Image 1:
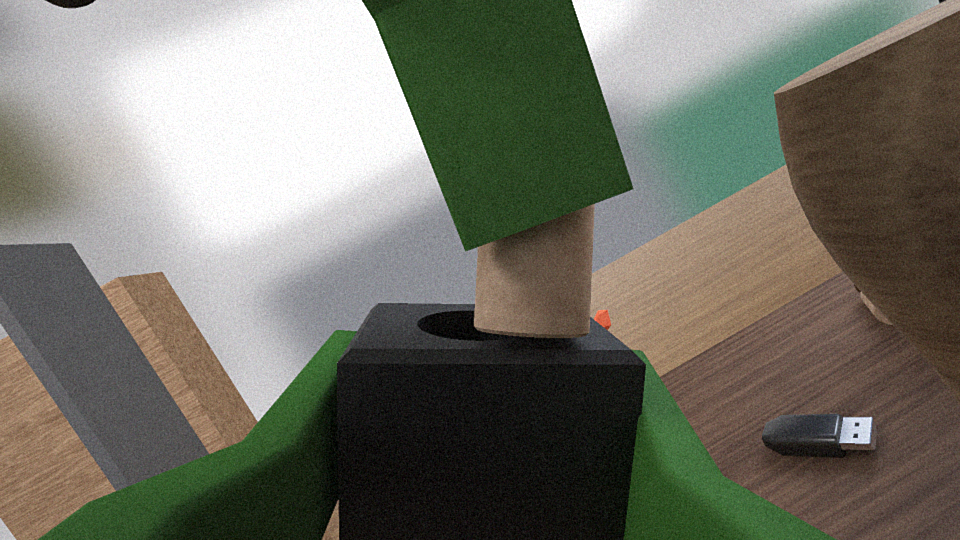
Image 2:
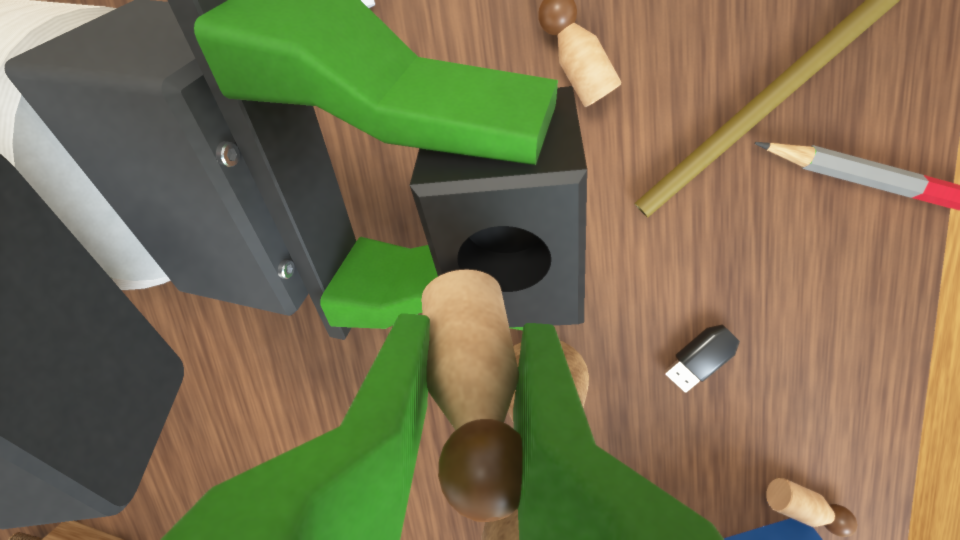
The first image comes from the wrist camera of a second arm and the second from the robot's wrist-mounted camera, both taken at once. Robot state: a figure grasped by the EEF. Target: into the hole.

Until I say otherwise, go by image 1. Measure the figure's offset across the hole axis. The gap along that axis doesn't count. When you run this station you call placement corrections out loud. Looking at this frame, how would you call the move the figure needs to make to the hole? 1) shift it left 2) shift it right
1
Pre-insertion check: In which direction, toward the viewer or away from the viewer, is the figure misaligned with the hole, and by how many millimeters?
Toward the viewer, 8.6 mm
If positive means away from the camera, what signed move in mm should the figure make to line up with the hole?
+8.6 mm
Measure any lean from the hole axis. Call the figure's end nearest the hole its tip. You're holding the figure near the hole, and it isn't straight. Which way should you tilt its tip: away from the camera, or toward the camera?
away
